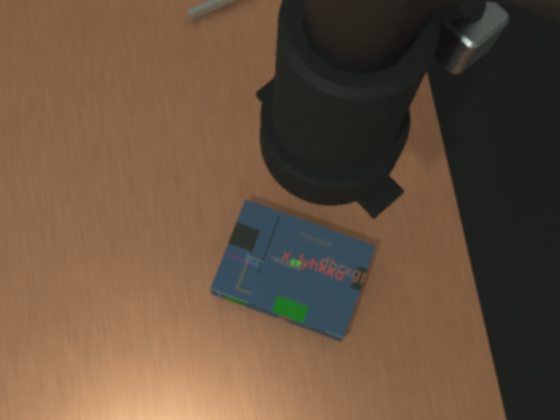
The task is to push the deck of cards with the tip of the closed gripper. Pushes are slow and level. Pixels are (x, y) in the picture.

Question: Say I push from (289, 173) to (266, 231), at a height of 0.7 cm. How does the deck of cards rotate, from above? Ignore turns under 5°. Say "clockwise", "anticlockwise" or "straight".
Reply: anticlockwise

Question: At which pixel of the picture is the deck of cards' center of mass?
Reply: (292, 270)
